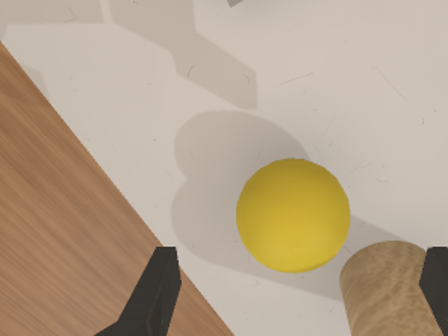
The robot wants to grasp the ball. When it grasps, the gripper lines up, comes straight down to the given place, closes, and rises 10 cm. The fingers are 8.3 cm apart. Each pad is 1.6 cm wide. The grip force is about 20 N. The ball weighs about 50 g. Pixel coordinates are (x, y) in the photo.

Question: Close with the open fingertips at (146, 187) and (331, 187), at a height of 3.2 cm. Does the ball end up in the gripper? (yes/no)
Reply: no
